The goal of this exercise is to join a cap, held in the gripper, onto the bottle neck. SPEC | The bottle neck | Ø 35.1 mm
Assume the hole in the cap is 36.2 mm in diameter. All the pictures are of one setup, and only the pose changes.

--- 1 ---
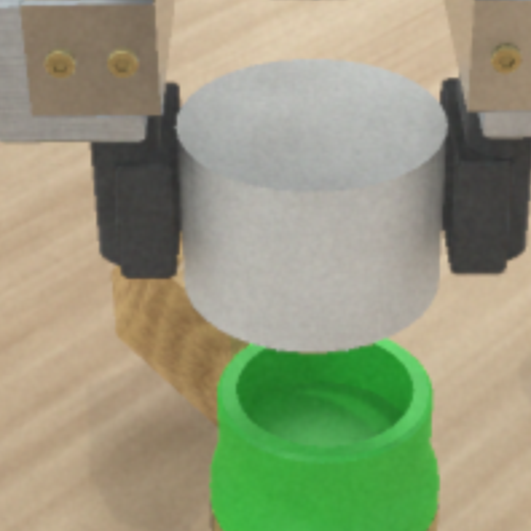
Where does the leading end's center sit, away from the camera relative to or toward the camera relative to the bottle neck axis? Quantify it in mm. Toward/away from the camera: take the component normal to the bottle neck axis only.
toward, 0.2 mm
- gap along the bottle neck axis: 22.2 mm

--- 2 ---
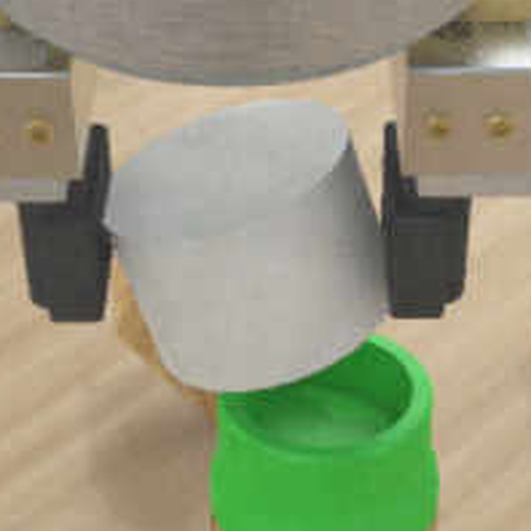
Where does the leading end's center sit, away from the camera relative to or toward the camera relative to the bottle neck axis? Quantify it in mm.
away, 0.6 mm
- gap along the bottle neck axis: 14.7 mm

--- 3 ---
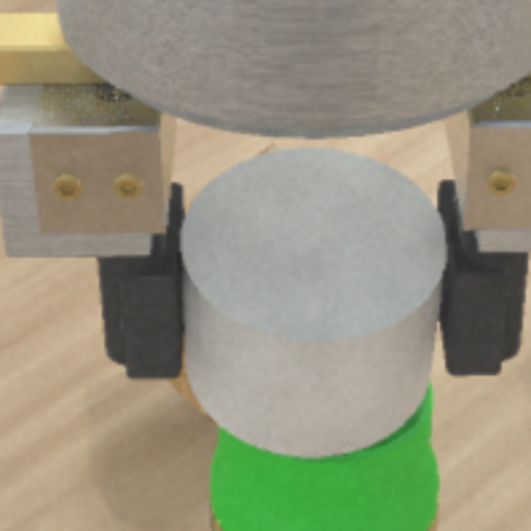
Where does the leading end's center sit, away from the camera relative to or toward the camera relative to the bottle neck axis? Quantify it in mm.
toward, 0.6 mm
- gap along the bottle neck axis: 6.7 mm
